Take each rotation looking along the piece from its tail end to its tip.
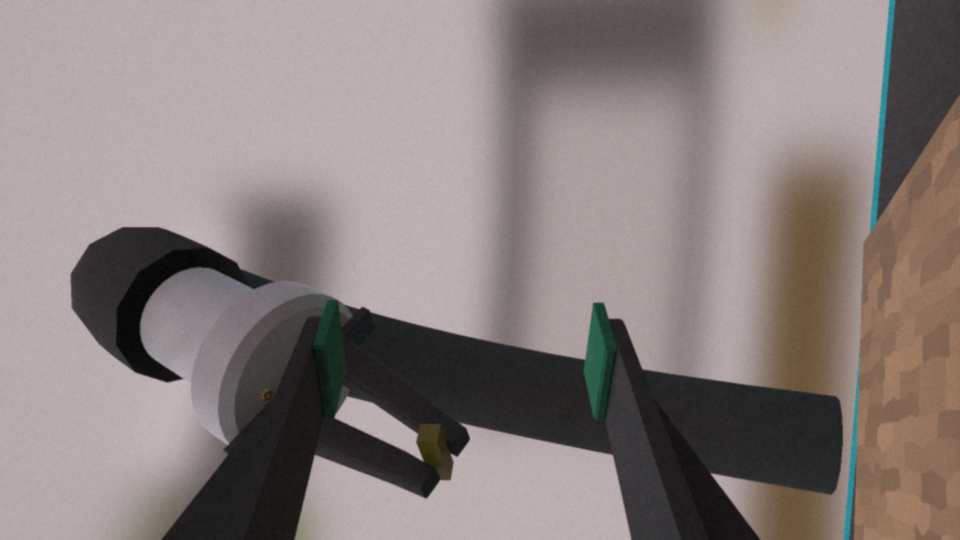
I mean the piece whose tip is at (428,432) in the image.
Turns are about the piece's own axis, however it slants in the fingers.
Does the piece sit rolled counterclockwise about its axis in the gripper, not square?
No
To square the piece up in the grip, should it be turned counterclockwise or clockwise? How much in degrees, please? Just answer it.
Counterclockwise, 29 degrees
